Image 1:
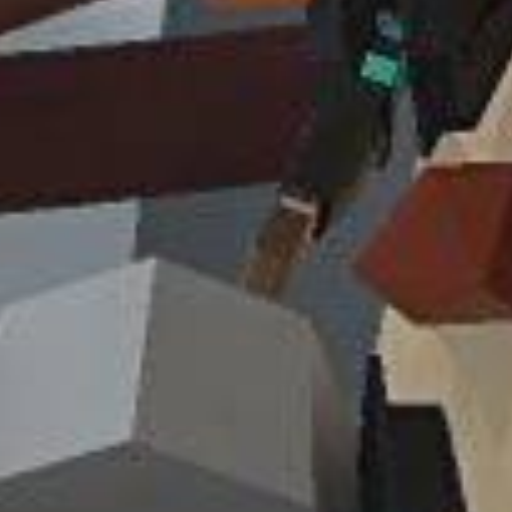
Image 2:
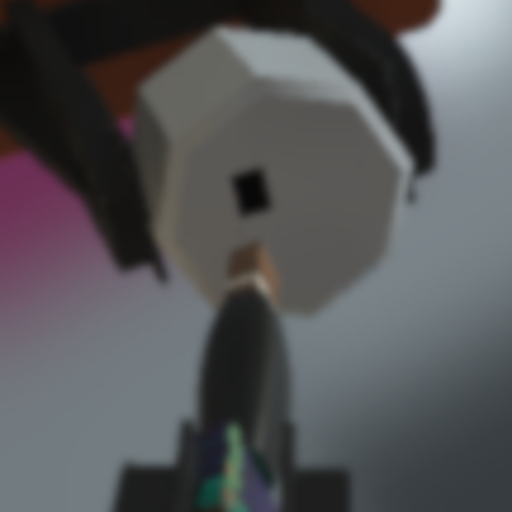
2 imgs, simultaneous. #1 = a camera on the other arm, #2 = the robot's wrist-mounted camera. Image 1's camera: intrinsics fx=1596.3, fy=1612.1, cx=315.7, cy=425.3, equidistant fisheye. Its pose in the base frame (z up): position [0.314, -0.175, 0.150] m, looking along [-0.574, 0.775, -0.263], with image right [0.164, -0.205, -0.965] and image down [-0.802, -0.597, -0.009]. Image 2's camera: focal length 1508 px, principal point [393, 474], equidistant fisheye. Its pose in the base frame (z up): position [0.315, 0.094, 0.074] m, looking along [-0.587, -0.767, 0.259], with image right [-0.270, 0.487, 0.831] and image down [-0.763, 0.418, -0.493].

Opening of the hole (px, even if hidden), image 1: [208, 394]
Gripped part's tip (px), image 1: [263, 274]
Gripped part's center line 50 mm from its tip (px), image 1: [386, 75]
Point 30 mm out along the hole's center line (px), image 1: [220, 220]
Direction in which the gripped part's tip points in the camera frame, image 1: [-0.26, 0.55, -0.79]
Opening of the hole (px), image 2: [251, 192]
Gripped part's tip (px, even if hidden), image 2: [254, 261]
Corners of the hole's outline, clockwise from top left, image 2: [231, 176], [261, 167], [271, 208], [241, 217]
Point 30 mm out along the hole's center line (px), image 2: [318, 289]
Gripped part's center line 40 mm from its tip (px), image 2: [239, 466]
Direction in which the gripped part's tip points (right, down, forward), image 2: [-0.04, -0.58, 0.82]
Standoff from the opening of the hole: 19.4 mm
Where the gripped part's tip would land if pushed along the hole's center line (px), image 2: [217, 201]
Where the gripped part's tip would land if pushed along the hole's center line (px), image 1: [261, 393]
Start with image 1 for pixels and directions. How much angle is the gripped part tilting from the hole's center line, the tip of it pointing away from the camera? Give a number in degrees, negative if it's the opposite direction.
0
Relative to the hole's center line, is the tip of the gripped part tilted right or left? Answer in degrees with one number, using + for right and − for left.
-16
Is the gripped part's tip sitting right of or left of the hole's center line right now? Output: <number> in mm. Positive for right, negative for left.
4.4
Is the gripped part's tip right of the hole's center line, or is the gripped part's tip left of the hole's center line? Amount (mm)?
Right, 4.4 mm
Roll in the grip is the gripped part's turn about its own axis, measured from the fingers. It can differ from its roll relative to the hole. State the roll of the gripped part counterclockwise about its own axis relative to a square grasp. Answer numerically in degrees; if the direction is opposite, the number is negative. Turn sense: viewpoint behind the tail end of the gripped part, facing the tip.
23
